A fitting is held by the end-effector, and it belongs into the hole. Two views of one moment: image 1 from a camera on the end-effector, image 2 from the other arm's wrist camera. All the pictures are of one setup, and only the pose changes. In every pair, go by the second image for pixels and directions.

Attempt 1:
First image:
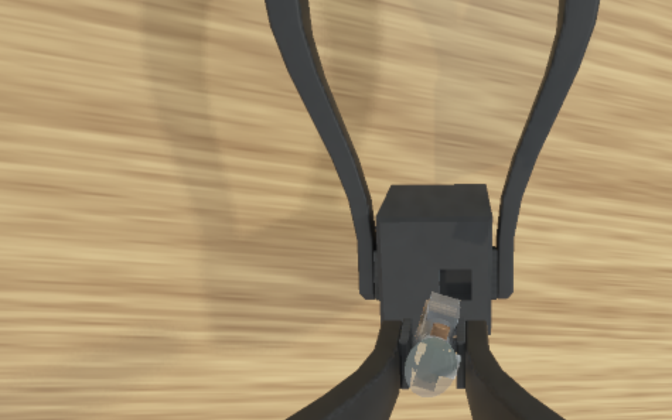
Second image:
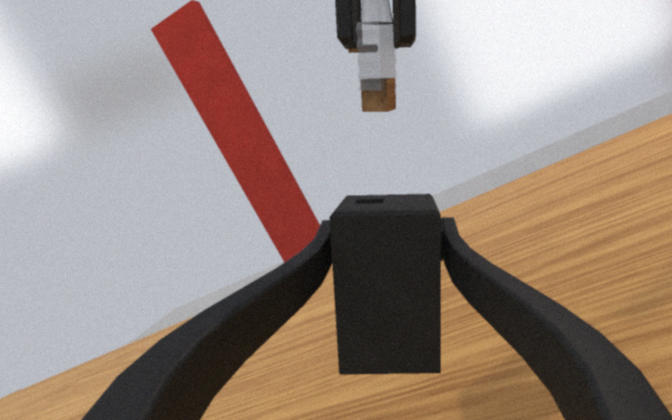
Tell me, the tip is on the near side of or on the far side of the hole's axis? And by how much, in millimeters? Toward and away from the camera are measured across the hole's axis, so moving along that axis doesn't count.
Near side, 0.3 mm
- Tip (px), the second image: (379,110)
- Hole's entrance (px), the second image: (369,201)
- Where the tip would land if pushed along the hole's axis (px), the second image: (382,201)

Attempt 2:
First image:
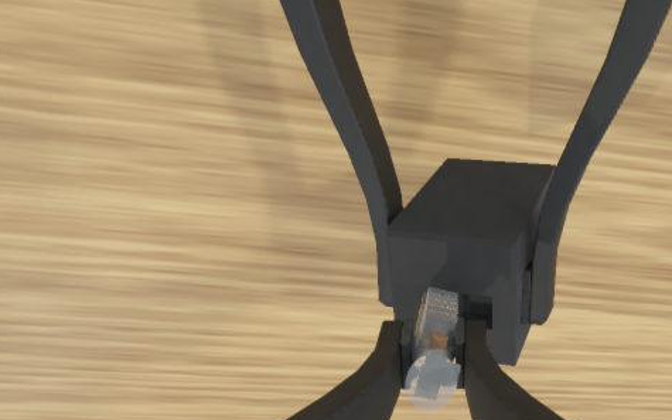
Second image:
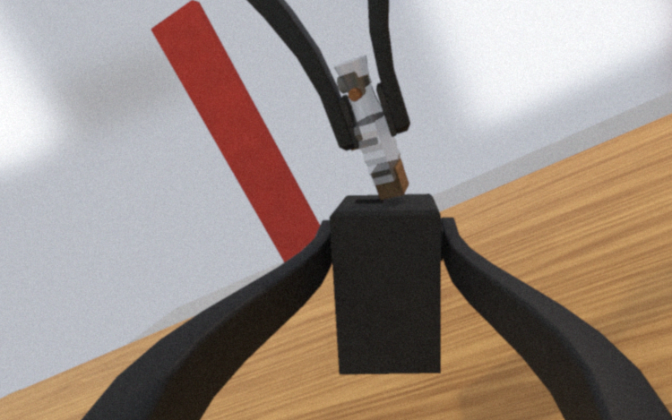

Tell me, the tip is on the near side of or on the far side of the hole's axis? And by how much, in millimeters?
Near side, 1.1 mm
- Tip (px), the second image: (395,192)
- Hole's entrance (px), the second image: (369,201)
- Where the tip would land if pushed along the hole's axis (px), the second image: (395,201)
